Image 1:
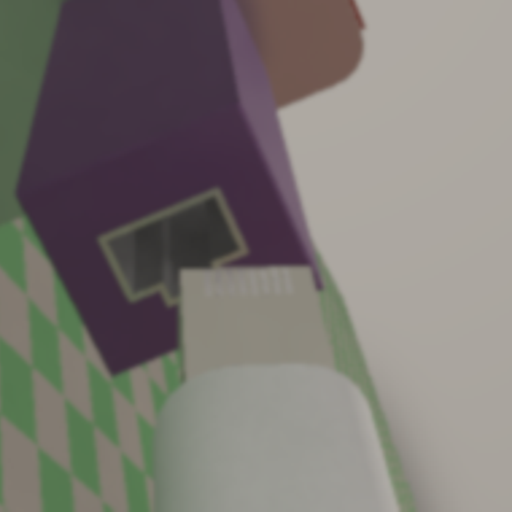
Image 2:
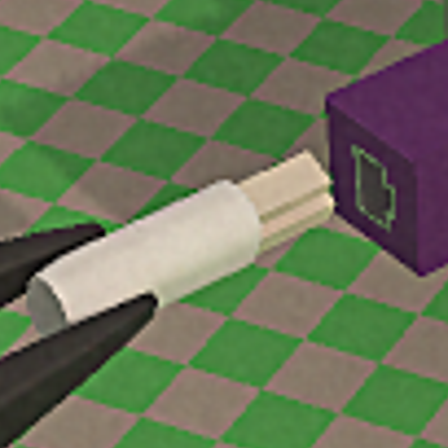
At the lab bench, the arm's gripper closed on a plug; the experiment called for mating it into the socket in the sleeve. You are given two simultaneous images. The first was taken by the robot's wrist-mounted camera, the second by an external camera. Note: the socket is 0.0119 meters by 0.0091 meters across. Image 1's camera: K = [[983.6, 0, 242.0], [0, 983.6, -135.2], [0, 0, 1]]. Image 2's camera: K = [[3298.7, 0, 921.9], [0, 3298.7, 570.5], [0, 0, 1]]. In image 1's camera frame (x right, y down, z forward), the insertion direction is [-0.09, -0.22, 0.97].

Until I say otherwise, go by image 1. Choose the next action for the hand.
Turn the plug 24 degrees counterclockwise, as seen from its tail end. Shift the plug 6.2 mm left and 1.7 mm away from the camera. Then slide it straight in.

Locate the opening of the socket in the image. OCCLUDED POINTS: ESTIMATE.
(173,245)

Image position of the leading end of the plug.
(244,298)

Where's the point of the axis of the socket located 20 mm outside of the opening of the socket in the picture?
(179,391)

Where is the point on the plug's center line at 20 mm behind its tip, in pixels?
(270,483)

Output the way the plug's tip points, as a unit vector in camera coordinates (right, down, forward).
[-0.09, -0.22, 0.97]

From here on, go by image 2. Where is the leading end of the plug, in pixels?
(313,185)

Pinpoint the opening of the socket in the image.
(371,187)

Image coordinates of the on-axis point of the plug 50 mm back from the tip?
(54,310)

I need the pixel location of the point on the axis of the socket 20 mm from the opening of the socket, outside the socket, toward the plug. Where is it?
(274,235)

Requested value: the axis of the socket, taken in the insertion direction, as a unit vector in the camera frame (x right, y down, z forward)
[0.71, -0.45, 0.55]

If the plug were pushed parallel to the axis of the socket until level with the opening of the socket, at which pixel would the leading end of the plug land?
(371,157)

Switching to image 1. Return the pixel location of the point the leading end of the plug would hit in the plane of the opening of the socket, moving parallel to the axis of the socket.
(233,223)

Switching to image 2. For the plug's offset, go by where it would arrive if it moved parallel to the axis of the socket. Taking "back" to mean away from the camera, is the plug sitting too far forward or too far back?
too far forward

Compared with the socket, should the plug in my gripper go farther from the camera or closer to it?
It should go farther from the camera.
